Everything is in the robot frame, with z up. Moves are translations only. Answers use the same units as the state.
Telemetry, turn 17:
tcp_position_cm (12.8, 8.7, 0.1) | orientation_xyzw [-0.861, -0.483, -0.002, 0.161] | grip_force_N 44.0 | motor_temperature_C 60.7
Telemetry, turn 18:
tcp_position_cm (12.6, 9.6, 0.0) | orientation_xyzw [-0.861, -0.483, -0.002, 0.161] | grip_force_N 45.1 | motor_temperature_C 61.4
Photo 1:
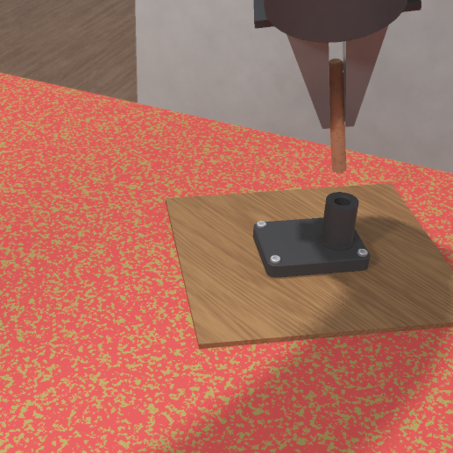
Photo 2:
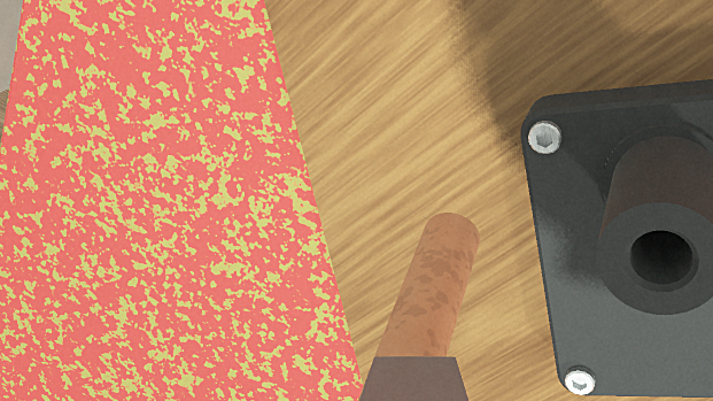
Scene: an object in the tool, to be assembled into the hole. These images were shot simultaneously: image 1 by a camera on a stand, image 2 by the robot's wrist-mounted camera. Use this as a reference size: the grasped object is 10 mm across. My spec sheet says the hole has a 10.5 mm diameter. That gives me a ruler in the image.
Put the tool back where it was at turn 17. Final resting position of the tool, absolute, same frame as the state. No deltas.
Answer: (12.8, 8.7, 0.1)

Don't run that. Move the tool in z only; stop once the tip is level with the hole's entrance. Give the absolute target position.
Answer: (12.6, 9.6, -0.3)
